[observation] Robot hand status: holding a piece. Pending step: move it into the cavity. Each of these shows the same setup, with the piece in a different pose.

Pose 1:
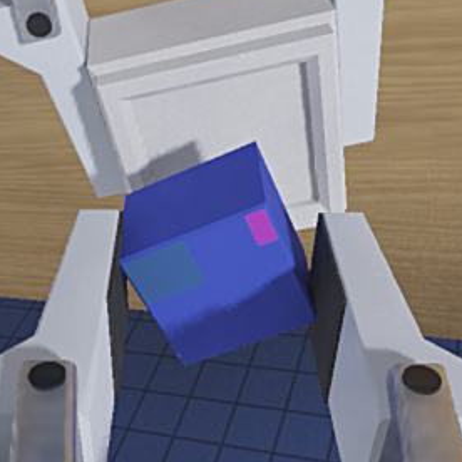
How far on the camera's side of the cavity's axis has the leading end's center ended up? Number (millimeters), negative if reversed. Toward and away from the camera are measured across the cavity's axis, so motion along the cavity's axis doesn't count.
-4.5
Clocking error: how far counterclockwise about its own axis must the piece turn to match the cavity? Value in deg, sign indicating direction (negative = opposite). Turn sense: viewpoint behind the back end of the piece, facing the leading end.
-13
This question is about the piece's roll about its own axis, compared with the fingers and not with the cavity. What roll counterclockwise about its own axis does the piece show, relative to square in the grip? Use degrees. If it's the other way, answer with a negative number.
26
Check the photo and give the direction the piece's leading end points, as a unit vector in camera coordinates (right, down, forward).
[0.01, -0.61, 0.79]

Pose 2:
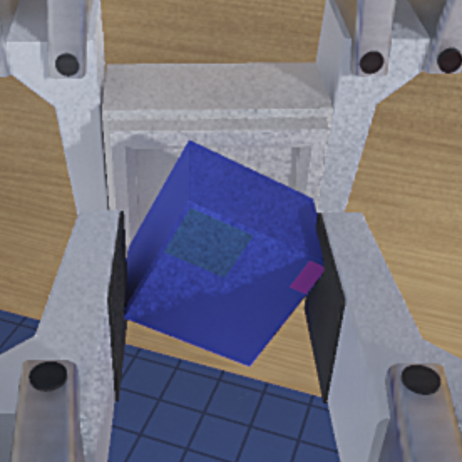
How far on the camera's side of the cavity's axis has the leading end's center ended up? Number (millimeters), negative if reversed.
9.6
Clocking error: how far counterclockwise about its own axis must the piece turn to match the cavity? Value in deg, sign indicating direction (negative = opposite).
27
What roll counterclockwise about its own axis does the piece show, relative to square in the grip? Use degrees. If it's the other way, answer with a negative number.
-27
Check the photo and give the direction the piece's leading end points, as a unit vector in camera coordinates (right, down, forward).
[0.01, -0.61, 0.79]

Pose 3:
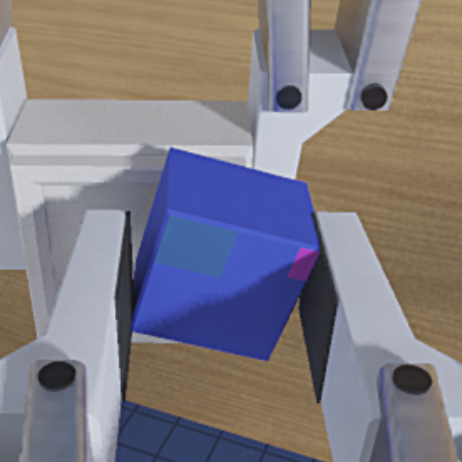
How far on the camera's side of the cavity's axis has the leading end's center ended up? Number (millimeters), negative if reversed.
10.6
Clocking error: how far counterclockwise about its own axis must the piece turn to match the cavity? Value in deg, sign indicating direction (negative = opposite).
16
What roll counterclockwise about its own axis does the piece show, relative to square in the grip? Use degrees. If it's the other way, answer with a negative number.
-16
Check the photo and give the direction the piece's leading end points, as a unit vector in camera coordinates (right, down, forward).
[0.01, -0.61, 0.79]

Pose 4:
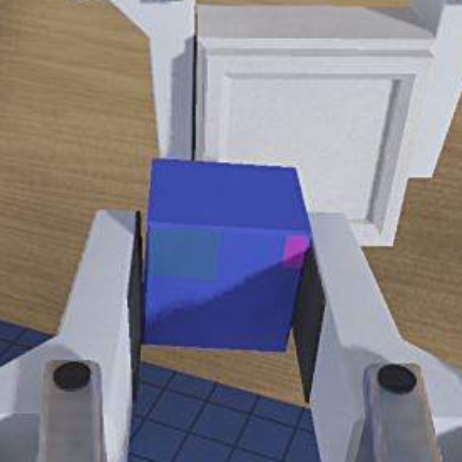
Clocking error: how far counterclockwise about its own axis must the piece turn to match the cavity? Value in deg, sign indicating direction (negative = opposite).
4
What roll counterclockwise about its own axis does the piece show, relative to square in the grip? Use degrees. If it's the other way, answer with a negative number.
-4
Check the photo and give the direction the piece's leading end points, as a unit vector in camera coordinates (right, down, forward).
[0.01, -0.61, 0.79]

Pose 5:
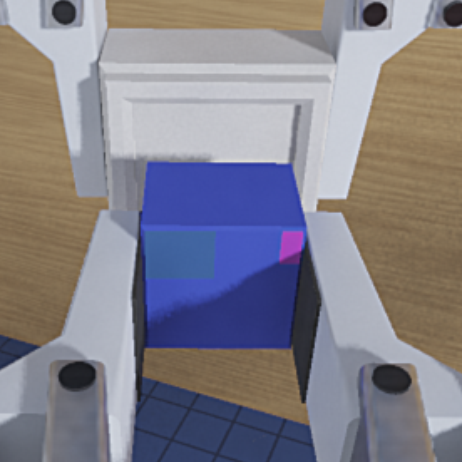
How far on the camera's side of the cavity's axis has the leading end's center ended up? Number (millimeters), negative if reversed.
0.0
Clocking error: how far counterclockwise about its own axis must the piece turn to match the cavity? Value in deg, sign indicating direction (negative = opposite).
0
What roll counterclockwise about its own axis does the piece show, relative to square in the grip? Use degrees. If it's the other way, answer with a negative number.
0
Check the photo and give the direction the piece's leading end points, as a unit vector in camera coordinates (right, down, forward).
[0.01, -0.61, 0.79]

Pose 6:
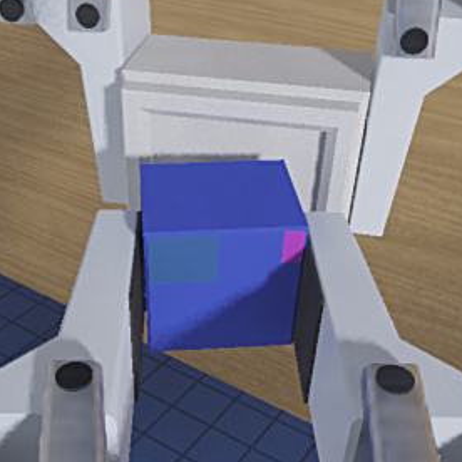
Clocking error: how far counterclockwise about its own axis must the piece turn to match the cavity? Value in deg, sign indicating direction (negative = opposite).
0
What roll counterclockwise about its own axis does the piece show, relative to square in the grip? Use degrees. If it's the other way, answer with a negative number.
0
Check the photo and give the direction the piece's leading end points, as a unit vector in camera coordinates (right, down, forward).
[-0.07, -0.63, 0.77]

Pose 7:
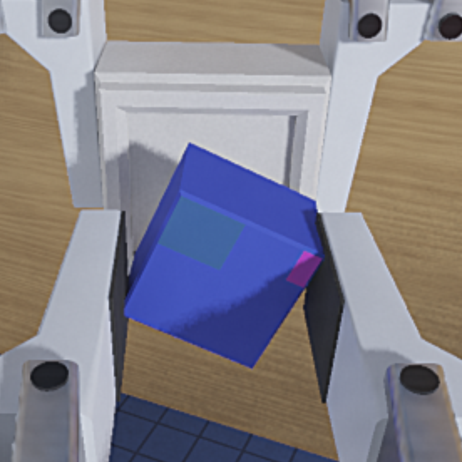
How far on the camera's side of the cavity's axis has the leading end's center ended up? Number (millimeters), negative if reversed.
-0.4
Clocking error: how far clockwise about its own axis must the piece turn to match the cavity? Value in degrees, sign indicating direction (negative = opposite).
-24
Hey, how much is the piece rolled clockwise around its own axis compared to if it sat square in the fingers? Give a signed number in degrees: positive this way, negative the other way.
24
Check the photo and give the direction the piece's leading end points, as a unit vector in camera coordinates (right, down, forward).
[0.08, -0.52, 0.85]

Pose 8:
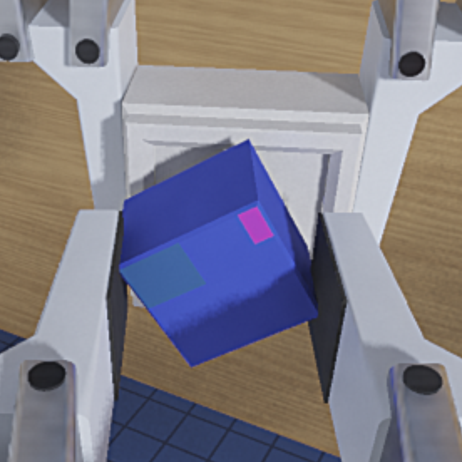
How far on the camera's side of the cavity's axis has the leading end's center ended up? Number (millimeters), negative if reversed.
4.4
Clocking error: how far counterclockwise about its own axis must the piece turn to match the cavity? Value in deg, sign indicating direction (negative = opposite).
-30
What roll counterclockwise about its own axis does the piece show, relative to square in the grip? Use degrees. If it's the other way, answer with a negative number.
30
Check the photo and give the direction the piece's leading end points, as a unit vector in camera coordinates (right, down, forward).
[0.01, -0.61, 0.79]
